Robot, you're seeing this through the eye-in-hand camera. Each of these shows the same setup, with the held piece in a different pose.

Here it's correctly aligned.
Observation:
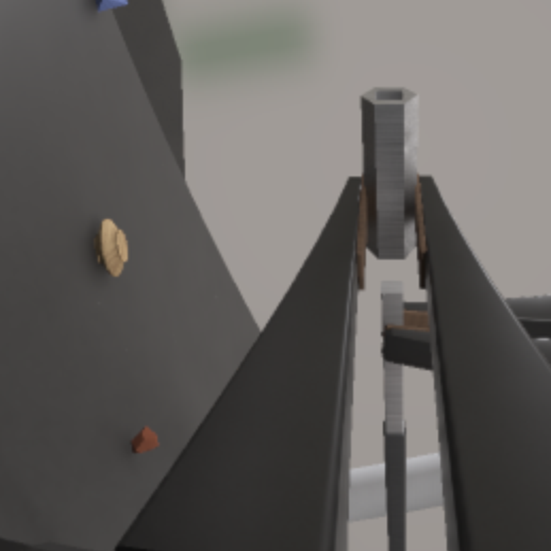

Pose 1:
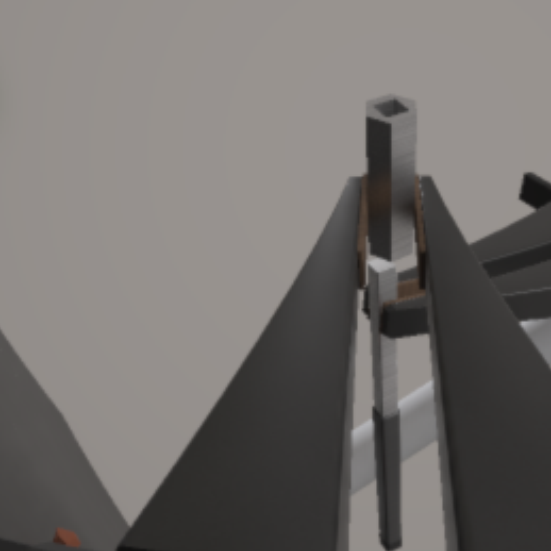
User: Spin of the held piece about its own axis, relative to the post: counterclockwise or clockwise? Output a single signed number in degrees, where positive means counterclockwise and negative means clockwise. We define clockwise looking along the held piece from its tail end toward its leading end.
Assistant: +1
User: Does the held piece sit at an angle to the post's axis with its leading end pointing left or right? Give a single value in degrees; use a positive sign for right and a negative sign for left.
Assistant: -1
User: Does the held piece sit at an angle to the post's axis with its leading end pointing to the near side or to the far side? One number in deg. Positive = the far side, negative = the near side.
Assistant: +9
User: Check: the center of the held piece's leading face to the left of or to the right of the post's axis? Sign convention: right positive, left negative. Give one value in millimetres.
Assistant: +2.6

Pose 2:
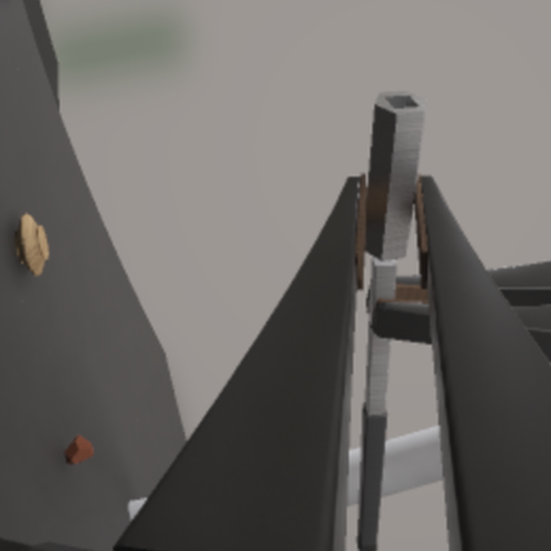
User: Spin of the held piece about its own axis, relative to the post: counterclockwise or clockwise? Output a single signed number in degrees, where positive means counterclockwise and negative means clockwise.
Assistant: +10
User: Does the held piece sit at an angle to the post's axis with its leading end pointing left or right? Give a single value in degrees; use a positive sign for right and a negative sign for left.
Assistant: -2
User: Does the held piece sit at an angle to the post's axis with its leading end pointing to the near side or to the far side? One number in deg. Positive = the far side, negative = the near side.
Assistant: +5
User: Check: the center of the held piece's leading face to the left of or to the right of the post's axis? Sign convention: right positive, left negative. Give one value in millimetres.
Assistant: +0.2
